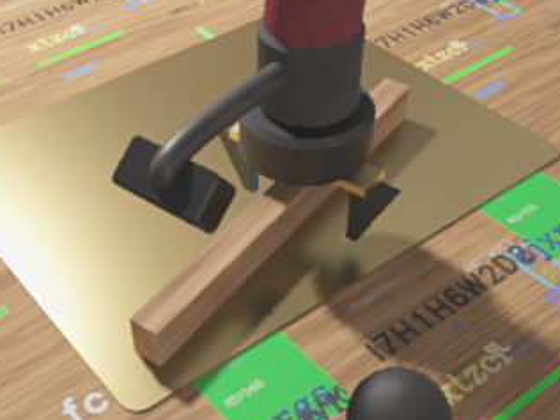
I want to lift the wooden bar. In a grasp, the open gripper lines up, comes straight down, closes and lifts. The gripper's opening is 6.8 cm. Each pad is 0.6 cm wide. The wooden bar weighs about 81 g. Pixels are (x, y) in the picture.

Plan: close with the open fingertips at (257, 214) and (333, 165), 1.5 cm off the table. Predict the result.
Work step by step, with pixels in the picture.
Way in: a finger hits the wooden bar at (260, 203).
Answer: A finger hits the wooden bar on the way in.
